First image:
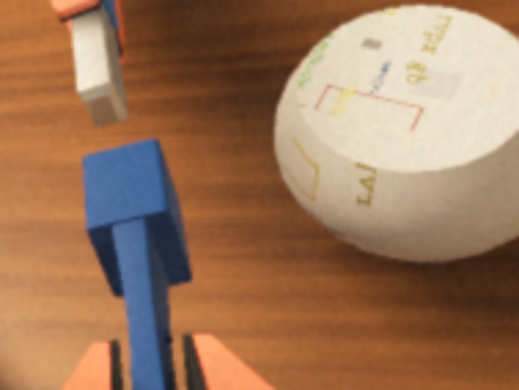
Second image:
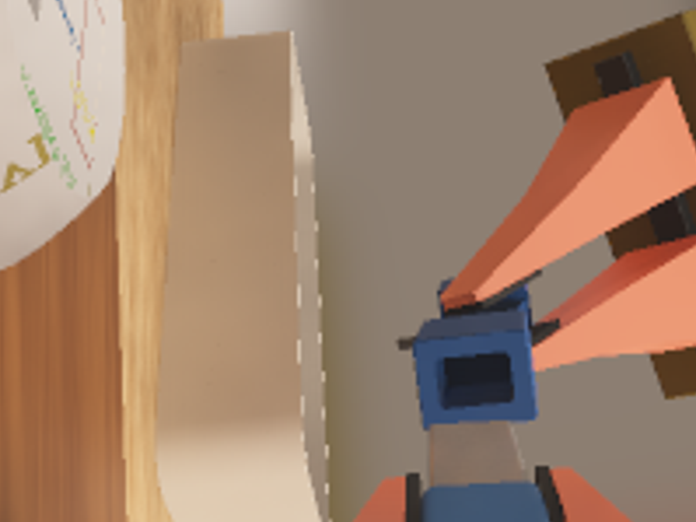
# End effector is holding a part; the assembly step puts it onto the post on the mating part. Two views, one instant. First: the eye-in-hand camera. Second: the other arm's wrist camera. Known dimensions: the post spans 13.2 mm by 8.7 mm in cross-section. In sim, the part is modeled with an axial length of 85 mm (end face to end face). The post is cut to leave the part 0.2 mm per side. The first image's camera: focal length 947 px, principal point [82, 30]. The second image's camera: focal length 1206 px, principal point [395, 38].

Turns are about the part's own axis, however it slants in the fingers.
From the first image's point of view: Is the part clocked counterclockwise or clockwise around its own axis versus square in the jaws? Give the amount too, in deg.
12° counterclockwise

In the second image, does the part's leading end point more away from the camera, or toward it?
toward

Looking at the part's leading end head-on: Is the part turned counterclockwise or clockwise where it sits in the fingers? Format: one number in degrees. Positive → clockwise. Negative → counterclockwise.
12

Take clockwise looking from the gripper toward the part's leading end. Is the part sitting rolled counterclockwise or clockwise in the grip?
counterclockwise
